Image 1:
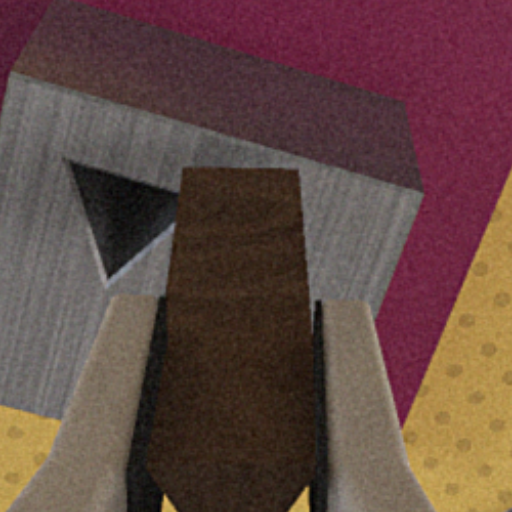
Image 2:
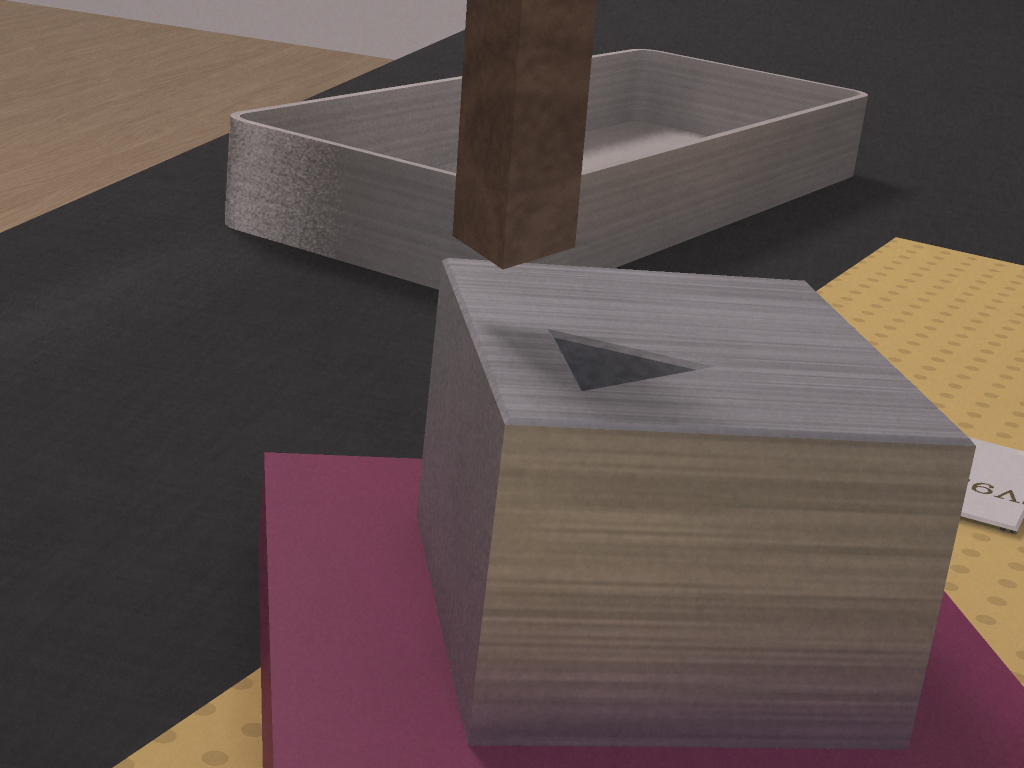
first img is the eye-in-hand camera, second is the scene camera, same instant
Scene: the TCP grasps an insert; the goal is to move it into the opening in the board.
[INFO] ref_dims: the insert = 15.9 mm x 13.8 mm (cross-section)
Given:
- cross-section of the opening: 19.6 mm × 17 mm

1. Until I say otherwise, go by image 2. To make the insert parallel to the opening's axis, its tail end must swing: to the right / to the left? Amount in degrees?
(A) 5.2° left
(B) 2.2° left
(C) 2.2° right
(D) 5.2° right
C
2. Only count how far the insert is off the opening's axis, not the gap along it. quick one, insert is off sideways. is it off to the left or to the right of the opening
to the left
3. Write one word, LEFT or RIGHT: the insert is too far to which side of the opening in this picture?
LEFT
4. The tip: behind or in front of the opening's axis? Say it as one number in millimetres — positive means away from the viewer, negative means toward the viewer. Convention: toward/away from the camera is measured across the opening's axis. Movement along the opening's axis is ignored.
12
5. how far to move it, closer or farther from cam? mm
closer, 12 mm
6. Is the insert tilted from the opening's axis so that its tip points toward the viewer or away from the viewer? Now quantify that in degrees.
0.4° toward
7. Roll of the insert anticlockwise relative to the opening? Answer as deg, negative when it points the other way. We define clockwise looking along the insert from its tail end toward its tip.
15.8
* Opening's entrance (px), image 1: (125, 216)
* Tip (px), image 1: (240, 198)
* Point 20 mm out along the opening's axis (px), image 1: (108, 278)
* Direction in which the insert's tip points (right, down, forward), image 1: [-0.03, -0.46, 0.89]
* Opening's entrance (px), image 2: (614, 361)
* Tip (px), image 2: (510, 250)
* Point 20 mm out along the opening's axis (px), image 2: (636, 200)
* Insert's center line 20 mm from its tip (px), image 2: (521, 92)
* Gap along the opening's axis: 9 mm
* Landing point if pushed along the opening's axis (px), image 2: (502, 317)
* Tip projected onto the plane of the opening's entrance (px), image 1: (242, 174)
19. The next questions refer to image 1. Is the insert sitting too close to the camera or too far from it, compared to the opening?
Too close
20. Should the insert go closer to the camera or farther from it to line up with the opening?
Farther
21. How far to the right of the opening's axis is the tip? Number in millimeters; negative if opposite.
16
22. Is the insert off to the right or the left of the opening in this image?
The right
